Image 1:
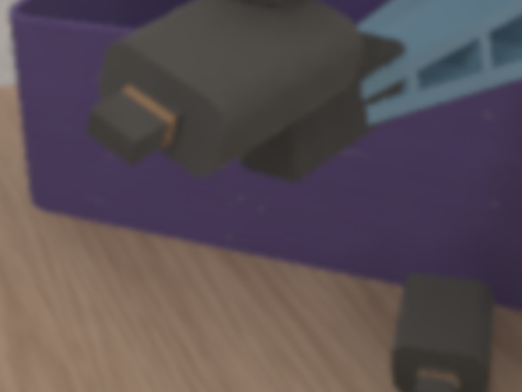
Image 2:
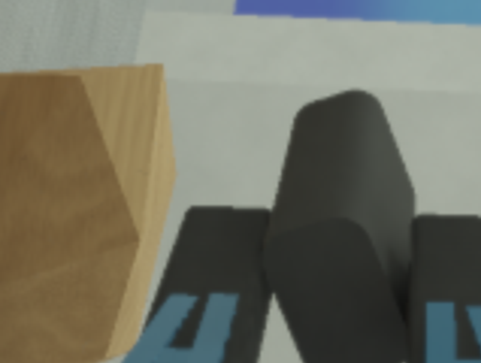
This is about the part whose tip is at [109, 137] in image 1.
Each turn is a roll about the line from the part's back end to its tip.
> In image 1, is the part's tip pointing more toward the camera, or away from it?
Toward
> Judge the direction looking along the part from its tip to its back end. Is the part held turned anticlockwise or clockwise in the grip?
Clockwise
